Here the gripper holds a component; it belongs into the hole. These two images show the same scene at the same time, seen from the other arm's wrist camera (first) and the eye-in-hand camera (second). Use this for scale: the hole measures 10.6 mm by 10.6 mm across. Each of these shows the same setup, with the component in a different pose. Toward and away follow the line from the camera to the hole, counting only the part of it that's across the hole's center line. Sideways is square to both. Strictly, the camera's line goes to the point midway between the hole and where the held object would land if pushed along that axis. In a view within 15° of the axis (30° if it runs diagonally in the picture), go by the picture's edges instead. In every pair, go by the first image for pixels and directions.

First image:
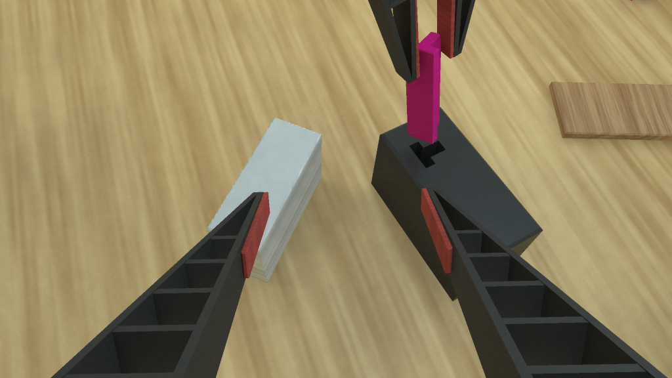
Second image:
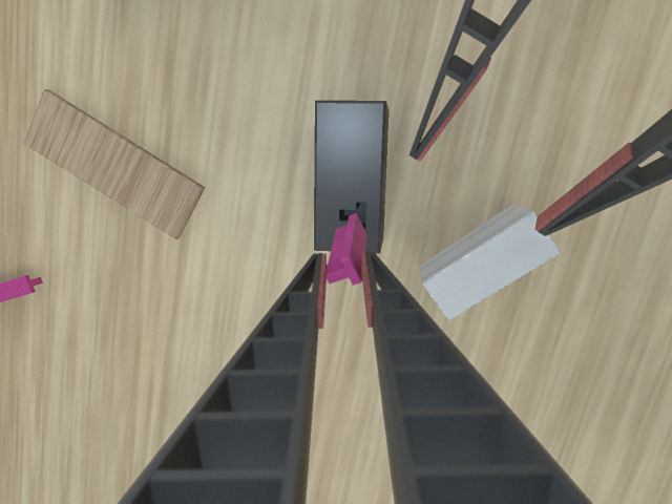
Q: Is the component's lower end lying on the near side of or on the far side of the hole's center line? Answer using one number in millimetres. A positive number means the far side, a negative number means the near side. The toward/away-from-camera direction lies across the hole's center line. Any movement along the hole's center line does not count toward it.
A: 2.6

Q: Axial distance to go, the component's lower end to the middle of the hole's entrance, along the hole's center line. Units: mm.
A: 6.9 mm

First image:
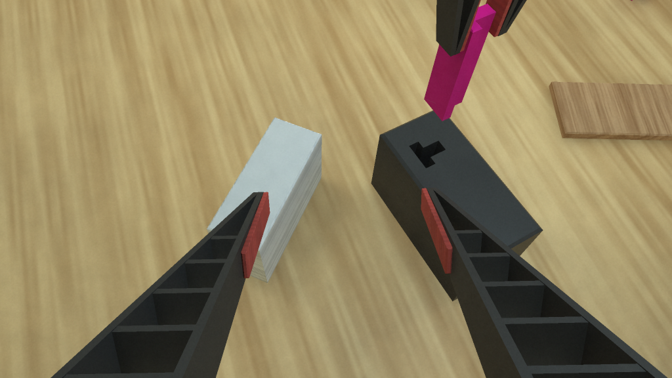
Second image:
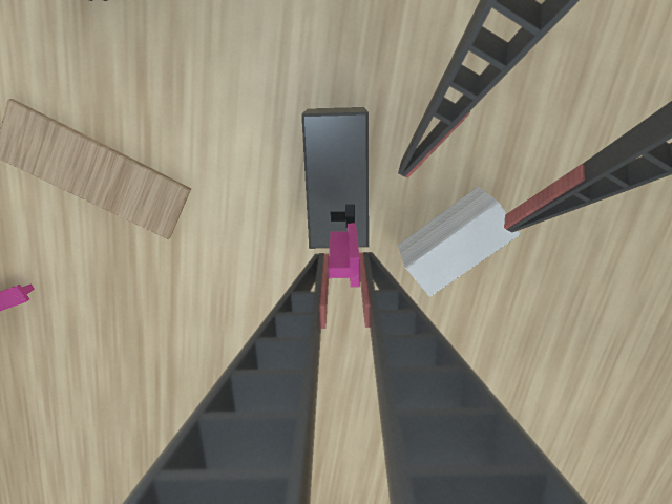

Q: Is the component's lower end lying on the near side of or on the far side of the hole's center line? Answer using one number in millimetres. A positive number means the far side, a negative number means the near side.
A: 0.0

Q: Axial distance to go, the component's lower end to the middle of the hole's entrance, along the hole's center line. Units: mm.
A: 25.4 mm
